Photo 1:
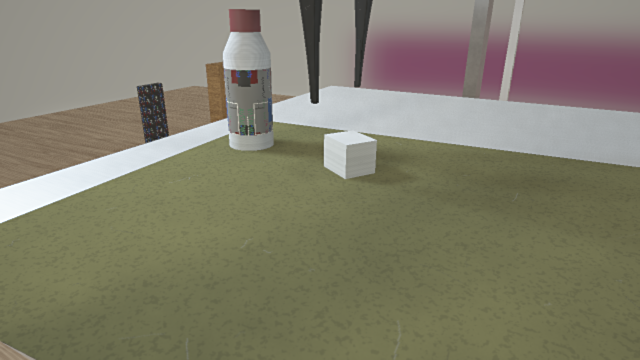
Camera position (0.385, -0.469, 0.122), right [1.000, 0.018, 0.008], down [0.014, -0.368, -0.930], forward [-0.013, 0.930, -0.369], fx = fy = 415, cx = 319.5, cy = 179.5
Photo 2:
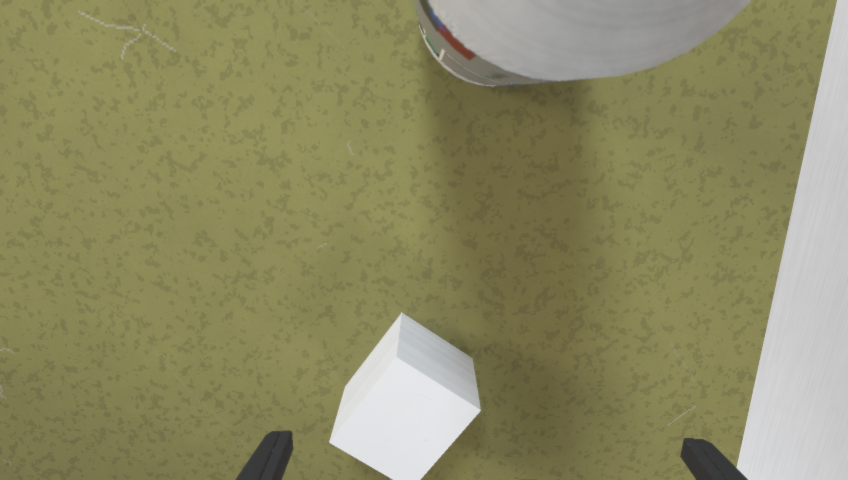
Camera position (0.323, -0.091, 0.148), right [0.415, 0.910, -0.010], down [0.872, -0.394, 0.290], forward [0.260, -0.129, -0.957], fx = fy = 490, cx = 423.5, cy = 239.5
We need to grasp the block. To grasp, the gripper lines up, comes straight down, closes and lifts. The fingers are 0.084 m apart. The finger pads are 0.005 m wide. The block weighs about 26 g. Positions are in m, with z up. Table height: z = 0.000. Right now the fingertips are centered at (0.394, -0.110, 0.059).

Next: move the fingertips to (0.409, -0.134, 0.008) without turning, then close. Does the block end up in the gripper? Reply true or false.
true

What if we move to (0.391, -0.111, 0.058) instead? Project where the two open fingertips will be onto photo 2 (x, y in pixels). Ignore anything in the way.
(282, 424) and (669, 431)

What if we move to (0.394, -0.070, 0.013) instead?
(450, 288) and (734, 293)
